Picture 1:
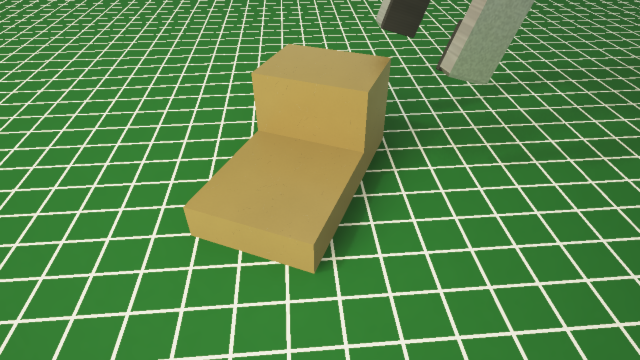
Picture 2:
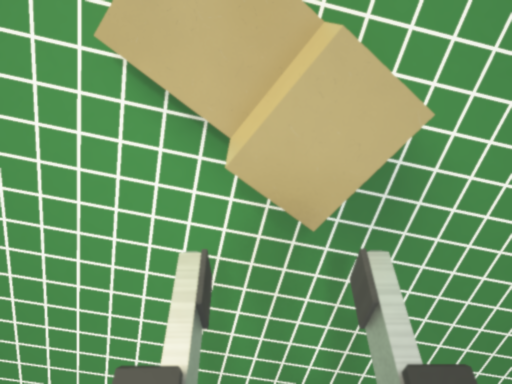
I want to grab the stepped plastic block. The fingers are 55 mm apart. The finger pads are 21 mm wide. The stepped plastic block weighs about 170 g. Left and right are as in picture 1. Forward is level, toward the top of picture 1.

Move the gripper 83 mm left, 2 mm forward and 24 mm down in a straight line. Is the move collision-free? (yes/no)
no
